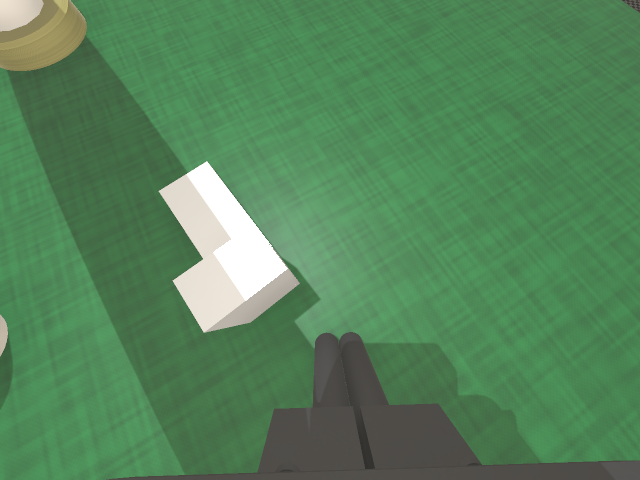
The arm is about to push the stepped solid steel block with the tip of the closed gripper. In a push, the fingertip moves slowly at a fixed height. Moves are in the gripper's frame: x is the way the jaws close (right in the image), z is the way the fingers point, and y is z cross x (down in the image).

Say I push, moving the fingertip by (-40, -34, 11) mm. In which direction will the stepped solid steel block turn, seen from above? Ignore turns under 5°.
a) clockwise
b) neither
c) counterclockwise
b

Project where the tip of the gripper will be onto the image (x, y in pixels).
(272, 284)

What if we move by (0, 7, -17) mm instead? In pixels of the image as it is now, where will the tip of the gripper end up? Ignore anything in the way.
(341, 372)

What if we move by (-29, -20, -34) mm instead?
(279, 338)

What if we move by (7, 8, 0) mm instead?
(350, 356)

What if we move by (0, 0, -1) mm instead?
(338, 344)
